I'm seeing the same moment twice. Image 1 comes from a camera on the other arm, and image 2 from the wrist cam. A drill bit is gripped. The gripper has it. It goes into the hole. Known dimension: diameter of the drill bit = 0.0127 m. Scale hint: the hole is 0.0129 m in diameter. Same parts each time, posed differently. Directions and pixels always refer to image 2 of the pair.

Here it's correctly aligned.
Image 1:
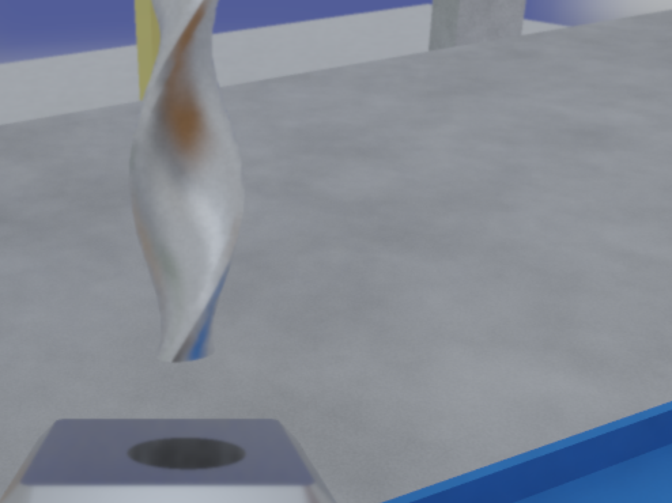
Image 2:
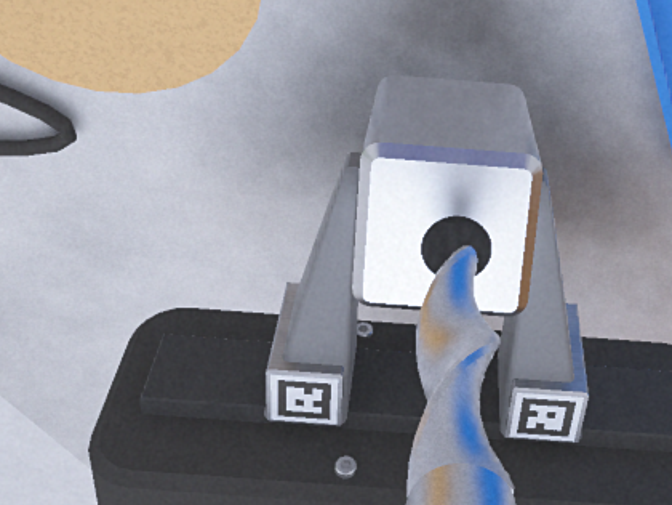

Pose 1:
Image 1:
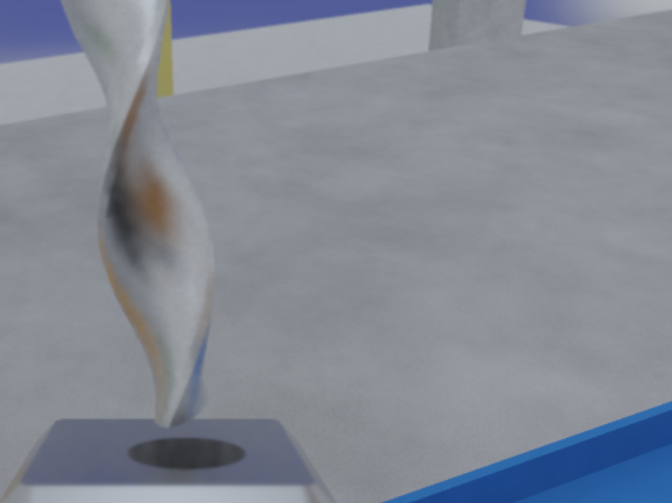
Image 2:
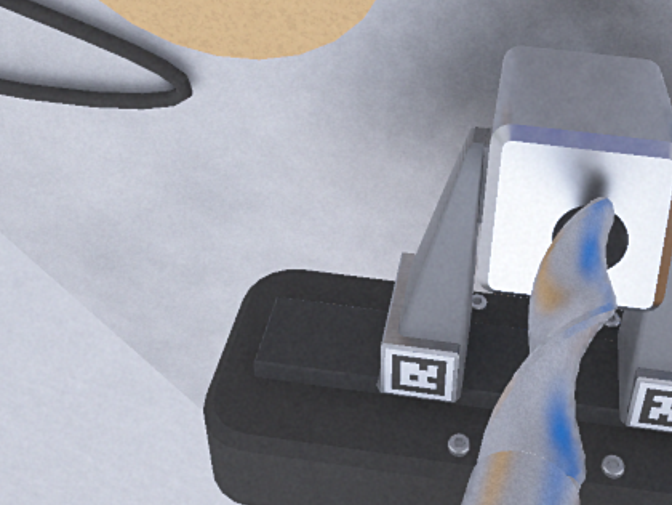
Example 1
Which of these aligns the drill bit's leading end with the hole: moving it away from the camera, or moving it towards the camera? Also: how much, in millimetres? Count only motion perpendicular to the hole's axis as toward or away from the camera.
4.5 mm away
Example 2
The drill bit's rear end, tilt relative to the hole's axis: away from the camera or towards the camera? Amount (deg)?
4.4° away
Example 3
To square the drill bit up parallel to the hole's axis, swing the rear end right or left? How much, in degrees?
10.2° right
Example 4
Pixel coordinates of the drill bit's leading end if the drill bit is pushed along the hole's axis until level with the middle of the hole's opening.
[591, 215]
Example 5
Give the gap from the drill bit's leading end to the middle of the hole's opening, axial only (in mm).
4.0

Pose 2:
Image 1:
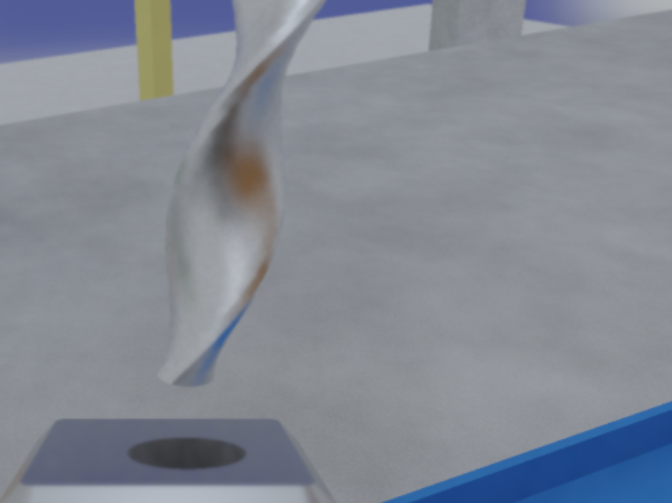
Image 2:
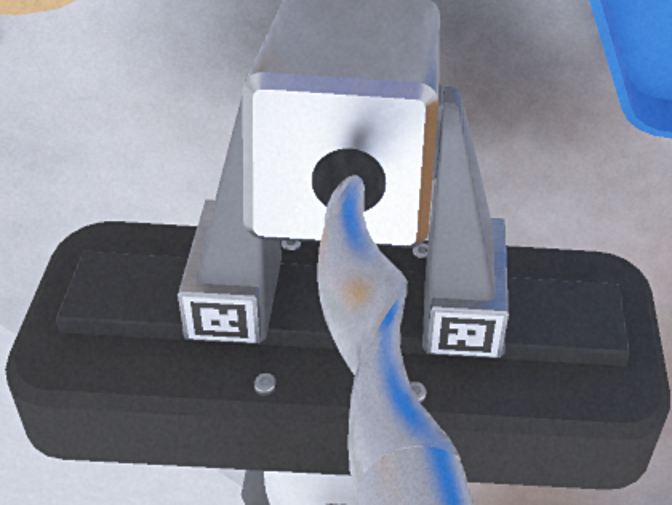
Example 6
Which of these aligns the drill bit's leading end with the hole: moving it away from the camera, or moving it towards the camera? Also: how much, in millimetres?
0.1 mm away
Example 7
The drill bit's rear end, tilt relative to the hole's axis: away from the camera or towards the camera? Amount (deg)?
1.4° away
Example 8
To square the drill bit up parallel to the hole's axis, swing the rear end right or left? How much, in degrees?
13.7° left
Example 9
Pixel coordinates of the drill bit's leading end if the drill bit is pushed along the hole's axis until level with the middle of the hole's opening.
[348, 181]
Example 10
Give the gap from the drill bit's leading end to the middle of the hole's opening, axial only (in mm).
8.4

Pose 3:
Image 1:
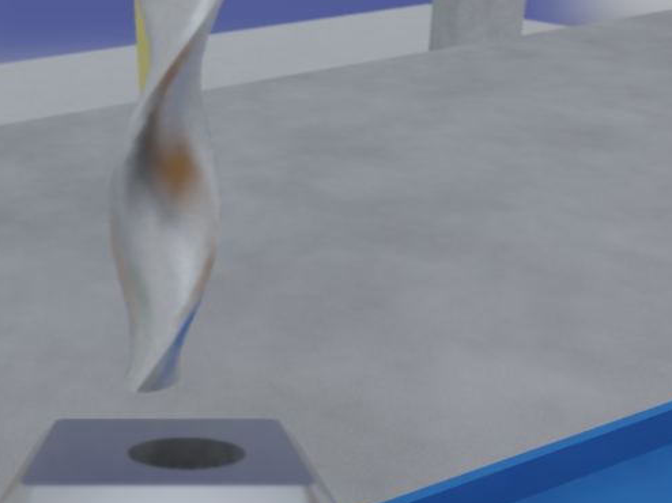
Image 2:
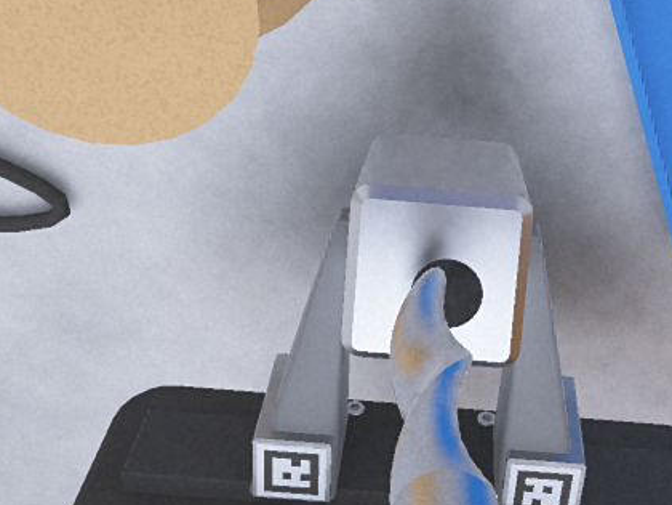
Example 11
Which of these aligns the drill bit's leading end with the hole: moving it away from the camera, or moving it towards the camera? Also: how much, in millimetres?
1.8 mm away
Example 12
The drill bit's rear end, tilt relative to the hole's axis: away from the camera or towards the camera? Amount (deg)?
4.3° away
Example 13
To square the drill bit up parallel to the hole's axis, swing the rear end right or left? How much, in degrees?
3.9° left
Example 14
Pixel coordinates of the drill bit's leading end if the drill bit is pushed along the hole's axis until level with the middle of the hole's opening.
[427, 283]
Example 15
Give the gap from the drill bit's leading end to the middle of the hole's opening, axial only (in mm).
7.7
